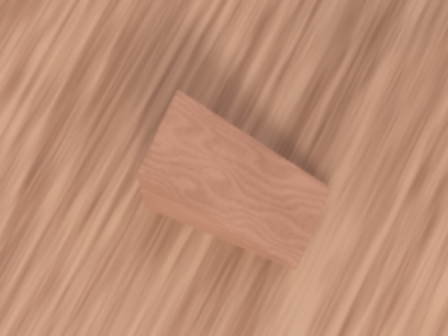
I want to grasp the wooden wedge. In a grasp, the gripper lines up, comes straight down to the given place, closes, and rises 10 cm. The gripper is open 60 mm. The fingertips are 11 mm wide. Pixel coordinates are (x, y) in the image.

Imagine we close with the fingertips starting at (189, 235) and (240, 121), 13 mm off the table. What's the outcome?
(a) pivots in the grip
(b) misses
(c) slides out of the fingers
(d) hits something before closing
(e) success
e
